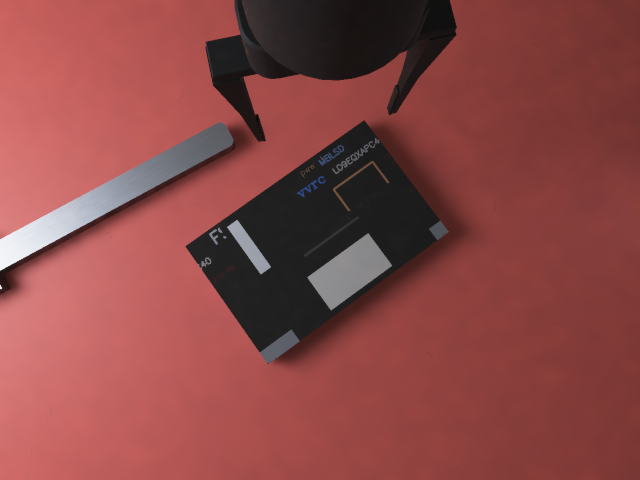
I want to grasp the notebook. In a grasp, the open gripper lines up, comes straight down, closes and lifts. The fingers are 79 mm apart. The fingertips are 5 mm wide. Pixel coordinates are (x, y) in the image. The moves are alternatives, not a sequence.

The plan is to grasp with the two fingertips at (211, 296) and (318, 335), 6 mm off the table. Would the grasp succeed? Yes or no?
No

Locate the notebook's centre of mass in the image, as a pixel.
(317, 240)

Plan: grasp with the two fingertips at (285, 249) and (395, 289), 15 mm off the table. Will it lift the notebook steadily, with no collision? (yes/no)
no
